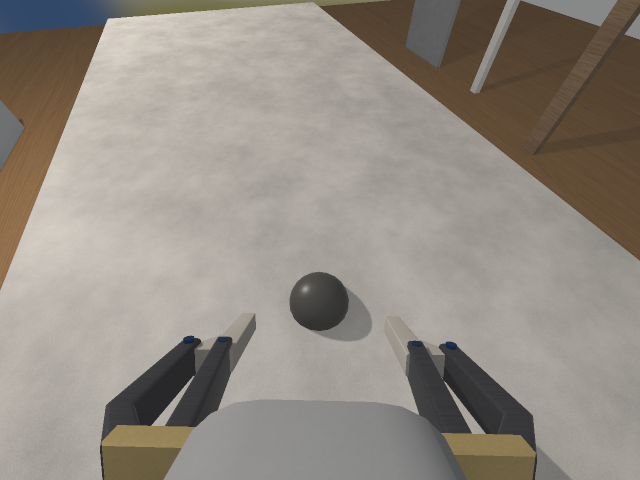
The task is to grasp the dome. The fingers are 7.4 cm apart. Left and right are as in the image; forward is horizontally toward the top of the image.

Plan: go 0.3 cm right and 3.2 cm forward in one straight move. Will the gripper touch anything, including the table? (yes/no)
no
